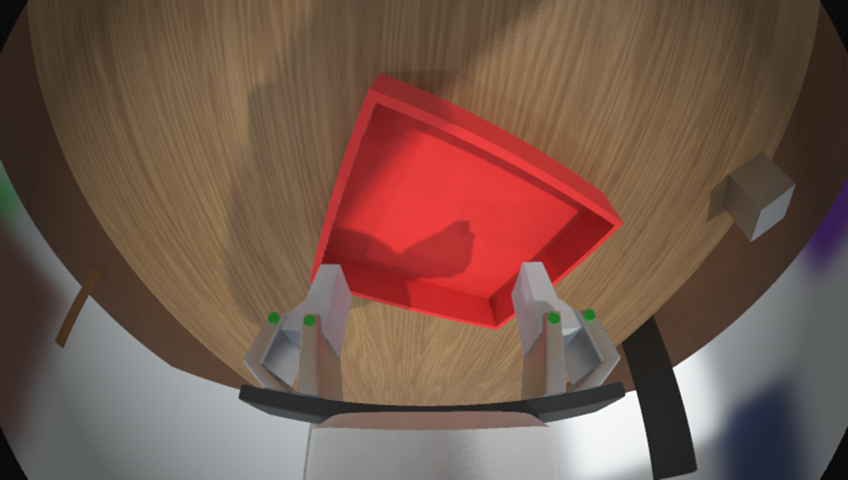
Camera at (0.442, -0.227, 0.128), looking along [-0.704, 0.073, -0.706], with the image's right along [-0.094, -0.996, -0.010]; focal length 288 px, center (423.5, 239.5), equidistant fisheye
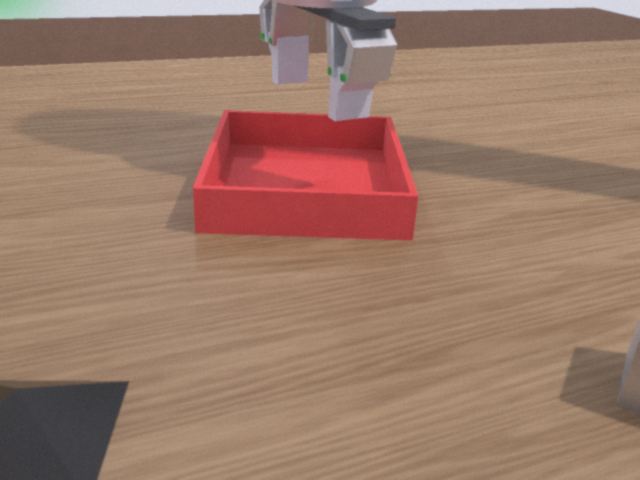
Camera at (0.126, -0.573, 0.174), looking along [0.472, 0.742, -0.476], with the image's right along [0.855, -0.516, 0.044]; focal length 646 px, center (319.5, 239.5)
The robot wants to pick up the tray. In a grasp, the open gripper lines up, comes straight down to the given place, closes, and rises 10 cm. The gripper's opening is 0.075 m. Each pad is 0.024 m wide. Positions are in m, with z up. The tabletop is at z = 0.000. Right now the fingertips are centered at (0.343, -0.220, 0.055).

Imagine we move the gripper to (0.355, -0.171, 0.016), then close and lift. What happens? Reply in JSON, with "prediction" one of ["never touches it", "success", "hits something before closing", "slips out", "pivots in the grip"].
{"prediction": "success"}

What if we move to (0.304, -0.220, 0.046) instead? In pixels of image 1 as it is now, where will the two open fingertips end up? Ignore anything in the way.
(369, 311) and (503, 309)

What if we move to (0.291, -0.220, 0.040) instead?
(376, 313) and (498, 312)

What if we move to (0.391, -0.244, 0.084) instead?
(358, 258) and (637, 252)

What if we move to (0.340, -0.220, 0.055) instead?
(348, 285) and (515, 283)

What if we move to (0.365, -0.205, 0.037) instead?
(309, 221) and (481, 218)

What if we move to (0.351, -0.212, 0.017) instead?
(341, 213) and (488, 211)

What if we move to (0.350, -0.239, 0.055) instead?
(384, 270) and (559, 266)

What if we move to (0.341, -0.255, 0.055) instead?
(426, 281) and (585, 275)
